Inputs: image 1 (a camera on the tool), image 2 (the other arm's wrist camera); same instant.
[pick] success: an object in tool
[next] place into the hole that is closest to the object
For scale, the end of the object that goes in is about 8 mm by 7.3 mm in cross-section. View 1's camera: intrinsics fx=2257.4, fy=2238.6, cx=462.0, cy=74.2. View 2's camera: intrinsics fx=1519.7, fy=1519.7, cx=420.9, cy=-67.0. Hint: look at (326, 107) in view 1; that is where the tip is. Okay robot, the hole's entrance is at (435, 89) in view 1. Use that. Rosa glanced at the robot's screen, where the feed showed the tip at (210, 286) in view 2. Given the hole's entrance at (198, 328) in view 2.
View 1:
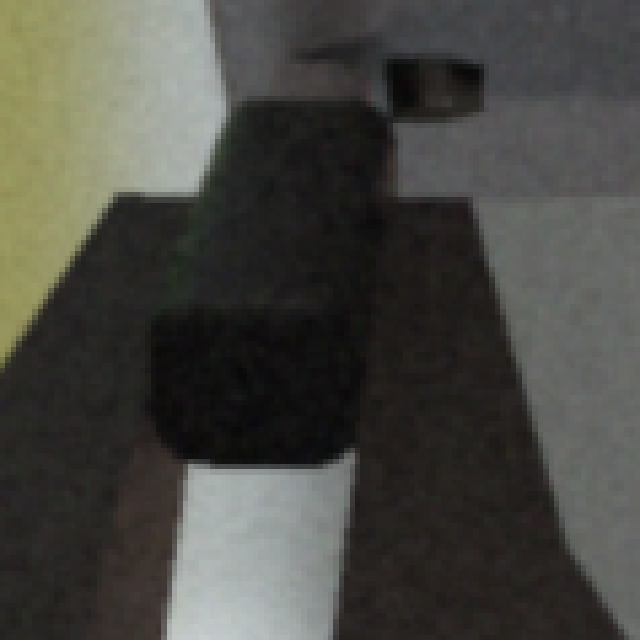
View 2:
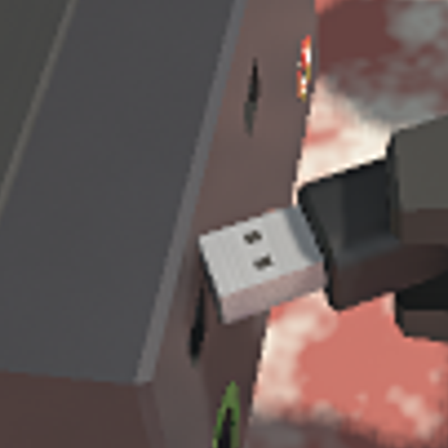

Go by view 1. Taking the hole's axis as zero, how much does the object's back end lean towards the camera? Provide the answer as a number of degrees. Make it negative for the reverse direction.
28

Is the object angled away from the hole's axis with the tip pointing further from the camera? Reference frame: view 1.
yes

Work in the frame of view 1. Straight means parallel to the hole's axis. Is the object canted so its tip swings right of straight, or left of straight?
Right

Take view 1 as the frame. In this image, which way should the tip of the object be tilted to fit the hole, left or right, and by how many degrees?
Left, 3 degrees
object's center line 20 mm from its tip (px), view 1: (298, 215)
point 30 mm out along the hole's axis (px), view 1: (425, 415)
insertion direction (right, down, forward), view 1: [0.01, -0.77, 0.64]
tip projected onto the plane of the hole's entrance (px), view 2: (192, 284)
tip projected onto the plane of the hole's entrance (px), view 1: (327, 87)

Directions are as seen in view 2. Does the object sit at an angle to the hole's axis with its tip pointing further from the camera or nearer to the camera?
nearer

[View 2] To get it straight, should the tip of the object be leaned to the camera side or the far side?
Lean it 15° to the far side.
